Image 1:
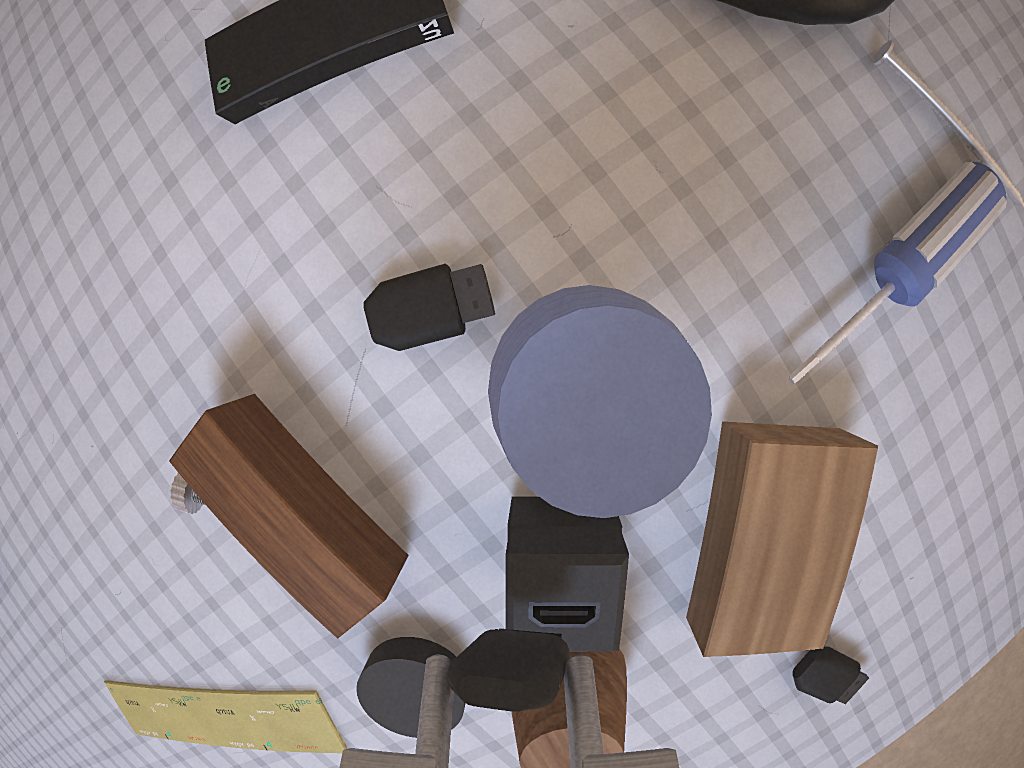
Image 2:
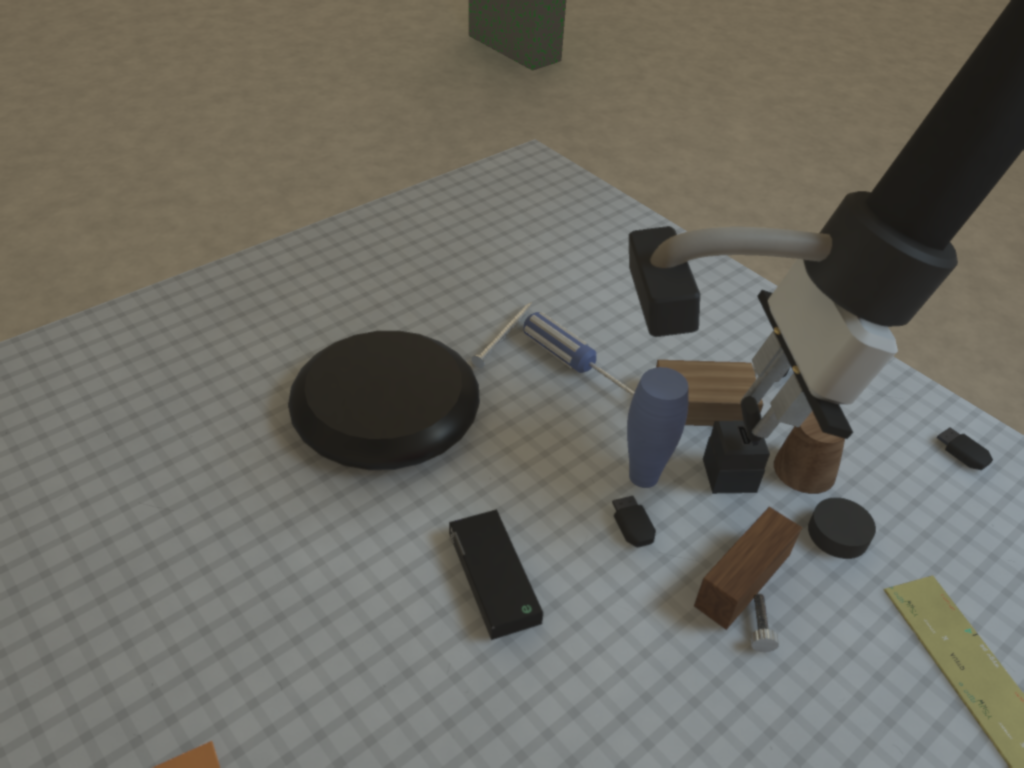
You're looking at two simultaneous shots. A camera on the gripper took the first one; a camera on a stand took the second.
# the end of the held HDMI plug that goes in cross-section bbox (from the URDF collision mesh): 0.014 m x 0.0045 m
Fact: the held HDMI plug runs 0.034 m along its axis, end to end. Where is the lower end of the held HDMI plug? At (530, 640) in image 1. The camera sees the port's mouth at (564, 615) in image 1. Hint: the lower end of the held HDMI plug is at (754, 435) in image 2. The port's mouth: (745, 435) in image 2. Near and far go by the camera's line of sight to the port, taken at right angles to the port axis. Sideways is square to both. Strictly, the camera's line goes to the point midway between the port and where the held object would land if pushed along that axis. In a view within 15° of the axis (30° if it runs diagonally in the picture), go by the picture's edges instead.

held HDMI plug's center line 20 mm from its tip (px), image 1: (511, 668)
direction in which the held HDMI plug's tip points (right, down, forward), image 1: [0.21, 0.19, 0.96]
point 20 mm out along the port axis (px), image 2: (752, 412)
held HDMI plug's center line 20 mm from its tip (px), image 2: (751, 417)
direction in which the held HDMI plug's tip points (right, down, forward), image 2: [0.28, 0.56, 0.78]
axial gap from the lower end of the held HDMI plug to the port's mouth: 8.1 mm
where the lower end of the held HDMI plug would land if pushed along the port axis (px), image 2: (751, 444)
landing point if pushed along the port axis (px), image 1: (531, 620)

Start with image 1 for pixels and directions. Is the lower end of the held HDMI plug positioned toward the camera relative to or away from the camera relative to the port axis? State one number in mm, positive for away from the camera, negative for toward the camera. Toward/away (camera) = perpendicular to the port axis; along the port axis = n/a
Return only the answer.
+1.5

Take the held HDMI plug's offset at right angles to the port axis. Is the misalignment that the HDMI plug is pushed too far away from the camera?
Yes

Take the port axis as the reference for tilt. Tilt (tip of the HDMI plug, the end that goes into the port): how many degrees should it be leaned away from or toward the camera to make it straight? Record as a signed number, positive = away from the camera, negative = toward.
-20°

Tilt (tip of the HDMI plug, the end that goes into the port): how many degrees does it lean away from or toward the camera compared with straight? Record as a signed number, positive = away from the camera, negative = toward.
20°

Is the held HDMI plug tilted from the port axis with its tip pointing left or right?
right

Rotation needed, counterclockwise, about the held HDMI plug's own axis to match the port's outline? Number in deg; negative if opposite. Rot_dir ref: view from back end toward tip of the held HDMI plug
0
